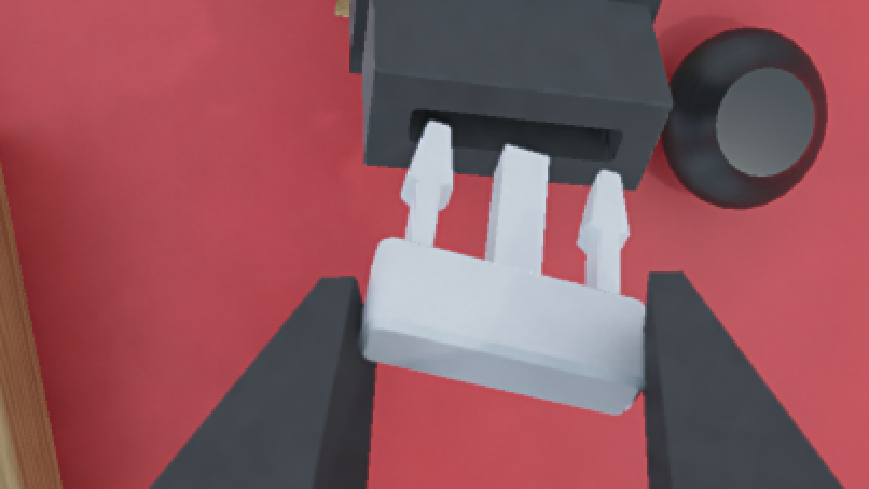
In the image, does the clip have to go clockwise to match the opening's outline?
No.
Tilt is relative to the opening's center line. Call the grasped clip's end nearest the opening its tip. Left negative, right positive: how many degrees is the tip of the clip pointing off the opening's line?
8.7°
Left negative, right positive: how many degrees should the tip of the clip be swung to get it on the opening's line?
-8.7°
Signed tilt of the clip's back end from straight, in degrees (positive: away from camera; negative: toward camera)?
-1.6°
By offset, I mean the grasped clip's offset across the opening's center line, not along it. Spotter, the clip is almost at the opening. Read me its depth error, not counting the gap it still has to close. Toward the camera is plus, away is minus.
+3.2 mm
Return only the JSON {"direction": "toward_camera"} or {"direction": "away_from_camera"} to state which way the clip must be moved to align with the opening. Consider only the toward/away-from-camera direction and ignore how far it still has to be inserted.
{"direction": "away_from_camera"}
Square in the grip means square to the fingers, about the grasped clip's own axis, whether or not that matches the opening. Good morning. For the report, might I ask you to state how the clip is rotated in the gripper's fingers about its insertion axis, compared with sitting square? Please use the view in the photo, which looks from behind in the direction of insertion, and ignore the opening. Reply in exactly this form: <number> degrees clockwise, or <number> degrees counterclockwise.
19.6 degrees clockwise
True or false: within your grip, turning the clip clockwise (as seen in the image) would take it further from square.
True
